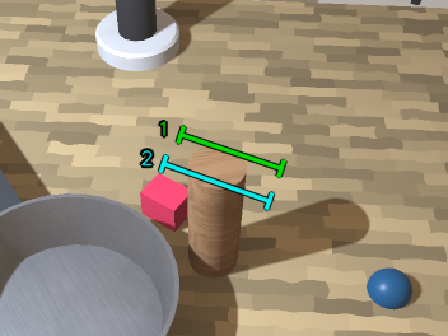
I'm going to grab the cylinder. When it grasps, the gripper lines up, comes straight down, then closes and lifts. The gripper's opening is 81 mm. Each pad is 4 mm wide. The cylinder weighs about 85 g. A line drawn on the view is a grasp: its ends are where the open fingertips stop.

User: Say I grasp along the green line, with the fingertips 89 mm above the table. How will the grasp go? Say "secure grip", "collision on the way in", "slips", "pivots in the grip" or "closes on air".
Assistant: closes on air
